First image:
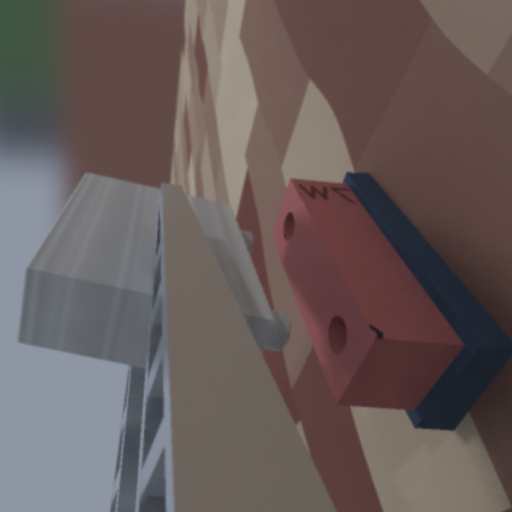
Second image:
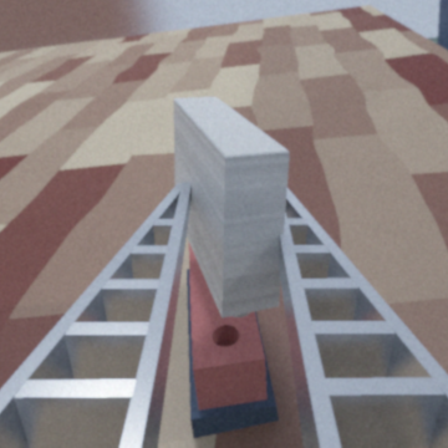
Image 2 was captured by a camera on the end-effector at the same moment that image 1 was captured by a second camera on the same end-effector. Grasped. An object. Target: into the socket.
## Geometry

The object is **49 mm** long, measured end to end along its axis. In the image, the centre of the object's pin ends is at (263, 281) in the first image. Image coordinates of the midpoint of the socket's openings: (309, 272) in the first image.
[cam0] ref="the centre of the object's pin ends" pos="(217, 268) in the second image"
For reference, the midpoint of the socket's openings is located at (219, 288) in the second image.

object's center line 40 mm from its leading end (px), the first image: (98, 246)
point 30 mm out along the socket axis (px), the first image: (189, 262)
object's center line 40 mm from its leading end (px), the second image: (219, 150)
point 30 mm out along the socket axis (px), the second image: (212, 213)
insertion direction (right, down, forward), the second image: [0.06, 0.91, 0.41]
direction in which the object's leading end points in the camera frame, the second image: [-0.03, 0.95, 0.32]
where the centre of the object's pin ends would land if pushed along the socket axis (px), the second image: (220, 298)
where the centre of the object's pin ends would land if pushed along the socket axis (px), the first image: (314, 286)
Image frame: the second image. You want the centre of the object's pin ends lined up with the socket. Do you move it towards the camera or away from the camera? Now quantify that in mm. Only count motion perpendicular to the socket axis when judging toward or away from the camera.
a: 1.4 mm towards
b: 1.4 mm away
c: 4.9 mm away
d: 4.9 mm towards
c
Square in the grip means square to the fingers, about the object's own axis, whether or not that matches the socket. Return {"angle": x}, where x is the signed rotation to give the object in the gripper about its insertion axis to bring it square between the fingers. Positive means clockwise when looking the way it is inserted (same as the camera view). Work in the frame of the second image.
{"angle": 18}
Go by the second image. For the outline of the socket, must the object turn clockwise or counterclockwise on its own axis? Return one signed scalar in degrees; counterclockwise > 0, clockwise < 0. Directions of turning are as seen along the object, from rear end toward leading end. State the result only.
-12
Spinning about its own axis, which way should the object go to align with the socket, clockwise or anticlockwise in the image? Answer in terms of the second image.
It should go clockwise.
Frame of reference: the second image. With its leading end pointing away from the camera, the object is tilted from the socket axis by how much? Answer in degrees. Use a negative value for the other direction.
-5
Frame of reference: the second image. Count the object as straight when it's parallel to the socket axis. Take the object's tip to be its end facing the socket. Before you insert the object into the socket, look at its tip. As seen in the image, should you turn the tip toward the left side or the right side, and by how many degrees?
The right side, 5 degrees
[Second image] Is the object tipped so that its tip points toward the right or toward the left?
Its tip points toward the left.
